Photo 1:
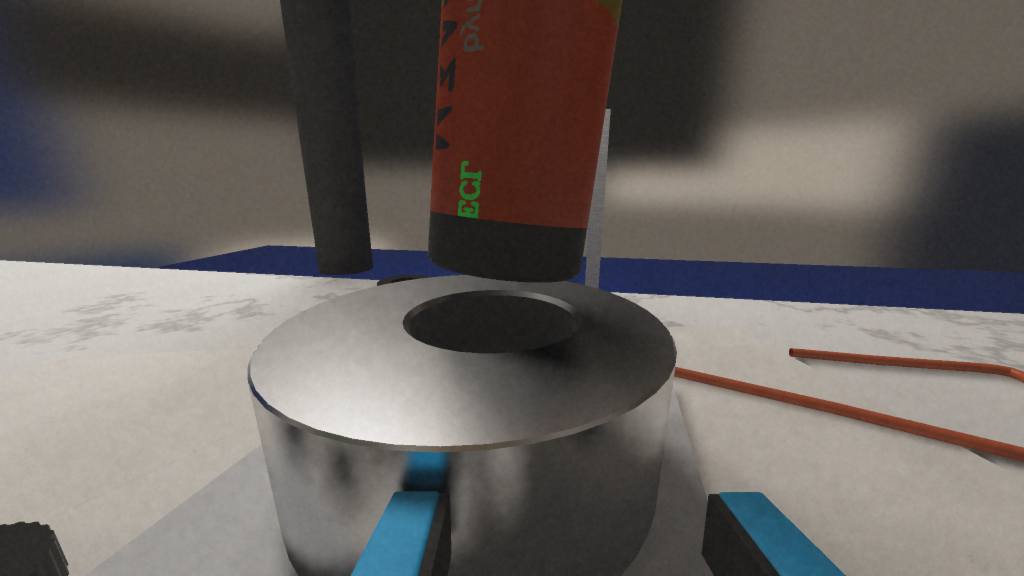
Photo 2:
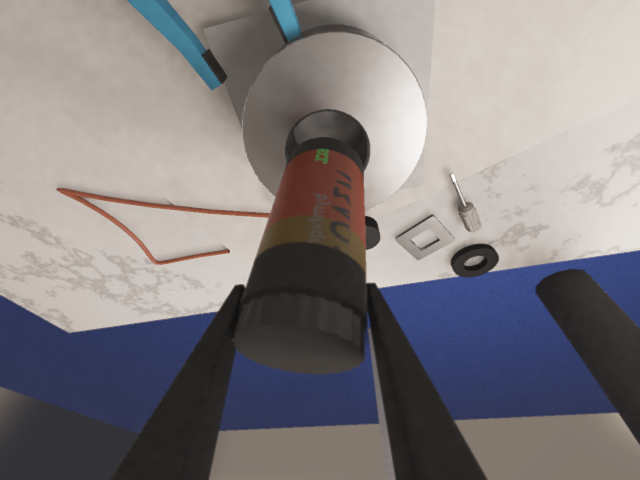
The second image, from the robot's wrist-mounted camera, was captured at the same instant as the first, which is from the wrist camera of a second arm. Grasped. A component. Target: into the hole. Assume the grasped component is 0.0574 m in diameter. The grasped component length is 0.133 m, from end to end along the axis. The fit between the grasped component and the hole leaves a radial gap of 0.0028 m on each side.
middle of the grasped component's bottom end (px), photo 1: (504, 265)
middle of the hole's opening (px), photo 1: (493, 314)
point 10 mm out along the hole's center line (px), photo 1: (493, 289)
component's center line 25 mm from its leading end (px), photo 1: (511, 198)
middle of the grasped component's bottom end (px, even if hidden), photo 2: (324, 172)
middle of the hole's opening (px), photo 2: (327, 154)
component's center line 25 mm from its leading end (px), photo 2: (321, 193)
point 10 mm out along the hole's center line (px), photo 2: (327, 160)
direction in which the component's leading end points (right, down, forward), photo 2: [0.10, -0.73, 0.67]
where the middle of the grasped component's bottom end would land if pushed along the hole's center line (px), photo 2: (325, 161)
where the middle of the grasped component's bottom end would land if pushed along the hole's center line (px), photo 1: (504, 310)

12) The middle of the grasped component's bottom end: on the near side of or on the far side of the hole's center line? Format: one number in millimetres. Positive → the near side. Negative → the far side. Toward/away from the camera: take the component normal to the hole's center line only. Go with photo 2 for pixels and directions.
-5.7

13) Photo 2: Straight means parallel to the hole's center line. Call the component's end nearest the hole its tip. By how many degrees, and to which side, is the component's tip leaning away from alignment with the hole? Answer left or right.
4 degrees, right

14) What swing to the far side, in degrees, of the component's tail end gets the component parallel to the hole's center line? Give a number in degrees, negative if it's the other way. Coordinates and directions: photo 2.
-5

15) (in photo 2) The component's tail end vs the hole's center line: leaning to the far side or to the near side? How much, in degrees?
5° to the far side

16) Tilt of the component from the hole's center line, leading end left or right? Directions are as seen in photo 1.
left

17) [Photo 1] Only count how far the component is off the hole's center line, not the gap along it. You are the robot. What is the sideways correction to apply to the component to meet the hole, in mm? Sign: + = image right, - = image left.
-4.4 mm

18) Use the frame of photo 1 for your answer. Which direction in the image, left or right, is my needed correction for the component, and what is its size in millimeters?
Left, 4.4 mm
